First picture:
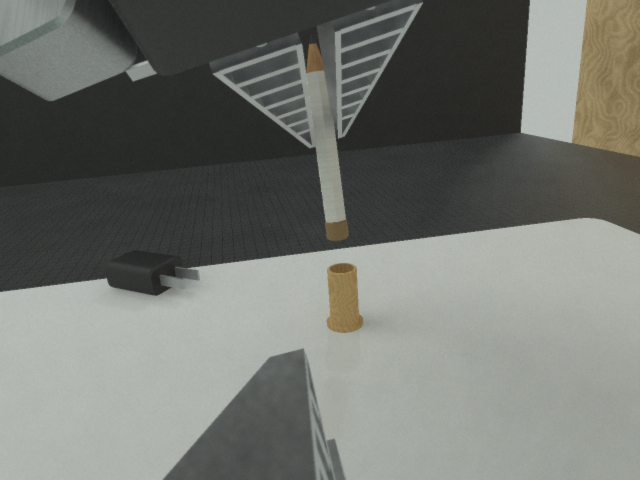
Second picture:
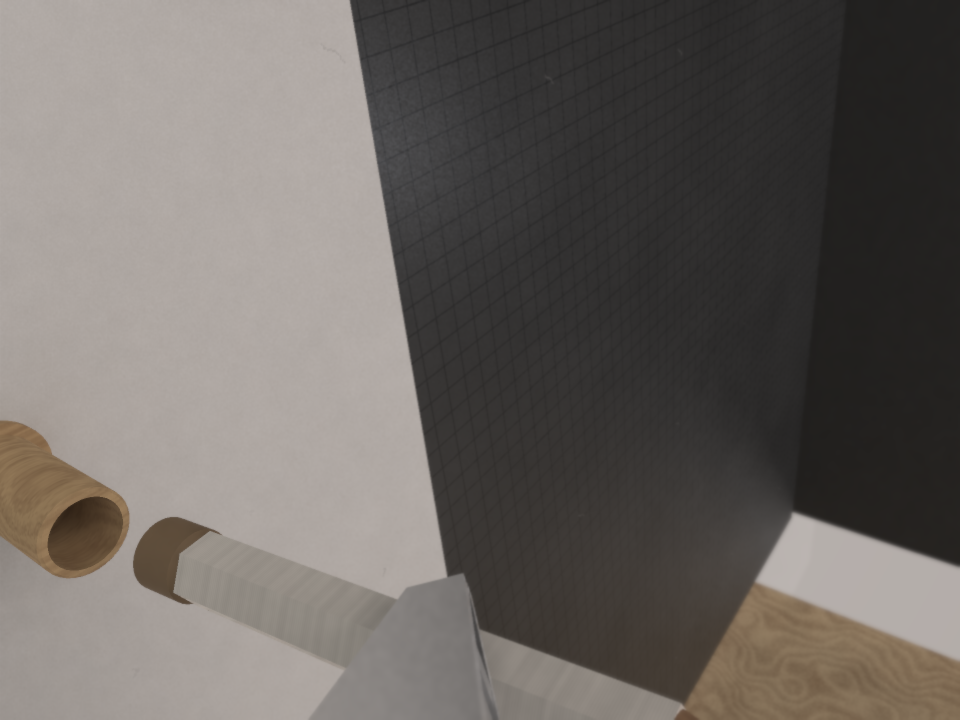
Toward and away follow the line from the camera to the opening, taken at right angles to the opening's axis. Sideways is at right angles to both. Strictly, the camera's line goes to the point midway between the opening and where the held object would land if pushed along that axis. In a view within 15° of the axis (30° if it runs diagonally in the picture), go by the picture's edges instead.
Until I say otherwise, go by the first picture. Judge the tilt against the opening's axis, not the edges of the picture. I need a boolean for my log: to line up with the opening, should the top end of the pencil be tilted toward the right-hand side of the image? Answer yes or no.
yes
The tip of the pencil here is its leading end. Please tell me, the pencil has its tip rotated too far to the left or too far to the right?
Too far to the right.
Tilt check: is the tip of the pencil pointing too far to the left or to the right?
right
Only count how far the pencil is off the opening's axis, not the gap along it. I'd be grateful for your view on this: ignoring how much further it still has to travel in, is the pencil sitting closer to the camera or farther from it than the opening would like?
farther
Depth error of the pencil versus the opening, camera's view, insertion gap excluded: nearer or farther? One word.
farther
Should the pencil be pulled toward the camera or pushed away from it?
pulled
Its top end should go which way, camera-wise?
Toward the camera.
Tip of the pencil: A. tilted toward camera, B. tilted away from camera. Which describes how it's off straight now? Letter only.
A
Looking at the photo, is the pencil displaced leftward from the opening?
Yes
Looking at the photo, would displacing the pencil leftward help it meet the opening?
No
